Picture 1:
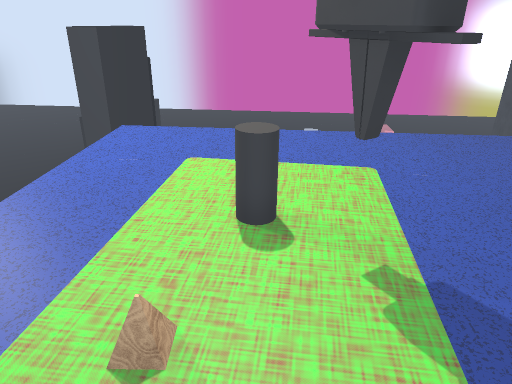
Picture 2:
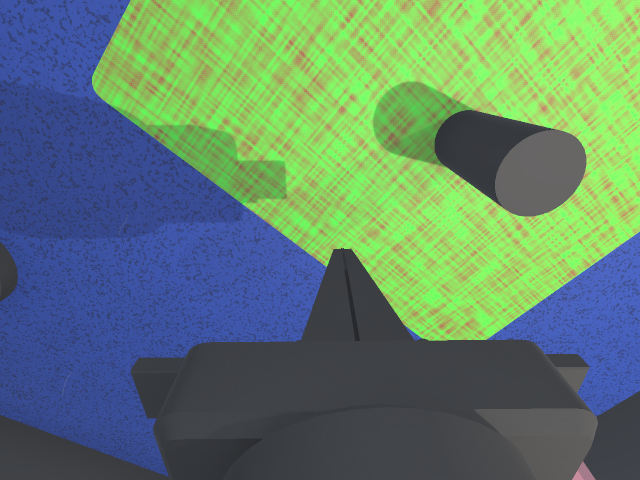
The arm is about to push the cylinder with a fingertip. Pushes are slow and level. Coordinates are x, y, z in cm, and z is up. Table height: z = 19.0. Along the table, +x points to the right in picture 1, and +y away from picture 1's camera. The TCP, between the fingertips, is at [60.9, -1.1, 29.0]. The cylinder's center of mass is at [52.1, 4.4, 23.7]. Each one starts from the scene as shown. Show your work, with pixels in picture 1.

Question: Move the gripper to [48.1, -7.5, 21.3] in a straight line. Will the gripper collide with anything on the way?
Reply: Path of the gripper's tip: [367, 138] to [201, 262]
Height above the table: 10.0 cm to 2.3 cm
Nothing is in the way.
Answer: No

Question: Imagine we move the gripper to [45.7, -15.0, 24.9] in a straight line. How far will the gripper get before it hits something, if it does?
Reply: Path of the gripper's tip: [367, 138] to [132, 286]
Height above the table: 10.0 cm to 5.9 cm
Nothing is in the way.
Answer: All the way
